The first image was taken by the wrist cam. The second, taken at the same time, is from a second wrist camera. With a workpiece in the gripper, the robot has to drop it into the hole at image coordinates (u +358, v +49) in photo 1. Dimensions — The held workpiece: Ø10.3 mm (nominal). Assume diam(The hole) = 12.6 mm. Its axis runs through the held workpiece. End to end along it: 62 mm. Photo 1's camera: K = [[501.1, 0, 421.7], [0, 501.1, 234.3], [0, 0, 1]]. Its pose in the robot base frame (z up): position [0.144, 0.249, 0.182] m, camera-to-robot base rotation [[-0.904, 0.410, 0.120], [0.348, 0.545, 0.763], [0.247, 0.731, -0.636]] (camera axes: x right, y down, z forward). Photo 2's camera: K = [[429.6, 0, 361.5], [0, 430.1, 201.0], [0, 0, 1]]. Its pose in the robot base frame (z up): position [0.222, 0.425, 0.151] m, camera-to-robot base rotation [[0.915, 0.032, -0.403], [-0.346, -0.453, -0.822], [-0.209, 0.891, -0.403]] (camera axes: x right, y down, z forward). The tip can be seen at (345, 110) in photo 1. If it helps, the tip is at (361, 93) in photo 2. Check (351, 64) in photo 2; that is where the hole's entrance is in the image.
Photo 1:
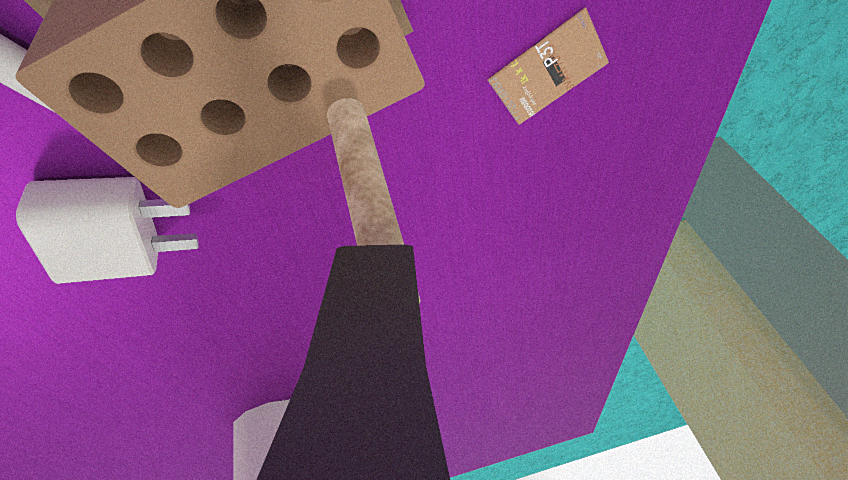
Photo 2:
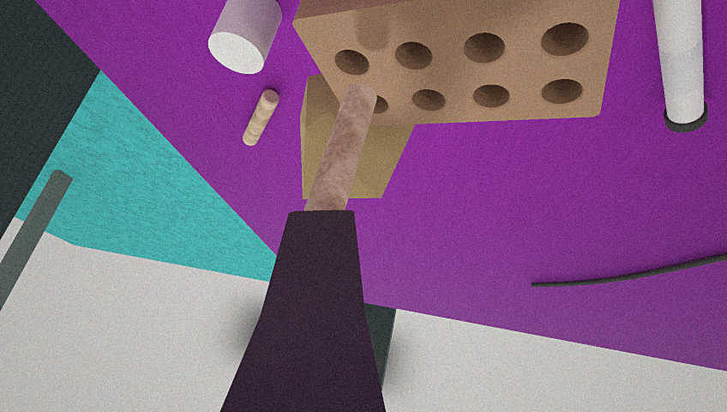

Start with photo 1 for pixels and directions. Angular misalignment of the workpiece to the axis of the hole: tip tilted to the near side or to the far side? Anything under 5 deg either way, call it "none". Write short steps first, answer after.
If it were straight, the workpiece would be seen about 35° from end-on
It's seen about 43° from end-on
Its back end leans 43 - 35 = 8° to the far side, so its tip points to the near side
=> near side

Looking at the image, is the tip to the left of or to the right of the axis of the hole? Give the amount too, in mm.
8.5 mm left

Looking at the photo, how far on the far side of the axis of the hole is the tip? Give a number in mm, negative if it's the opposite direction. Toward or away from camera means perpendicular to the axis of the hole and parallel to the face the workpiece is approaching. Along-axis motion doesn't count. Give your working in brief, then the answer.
Photo 1: tip at (345, 110), hole at (358, 49)
Photo 2: tip at (361, 93), hole at (351, 64)
Let g be the gap along the axis, d the offset away from photo 1's camera, and s the offset to the right in photo 1
s ≈ -8.5 mm
In photo 1 it looks 13.7 mm out along the axis: 0.49 g + 0.87 d + 0.05 s = 13.7
In photo 2 it looks 7.6 mm out along the axis: 0.76 g - 0.61 d + 0.23 s = 7.6
Solving: g = 17.6 mm, d = 6.3 mm
=> 6.3
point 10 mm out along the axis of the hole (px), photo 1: (364, 67)
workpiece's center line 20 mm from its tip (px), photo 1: (359, 164)
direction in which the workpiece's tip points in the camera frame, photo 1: [-0.26, -0.81, 0.52]
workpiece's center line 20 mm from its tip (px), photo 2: (346, 140)
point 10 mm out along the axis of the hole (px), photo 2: (345, 86)
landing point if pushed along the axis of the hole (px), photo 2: (372, 52)
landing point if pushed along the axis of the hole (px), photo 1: (336, 76)
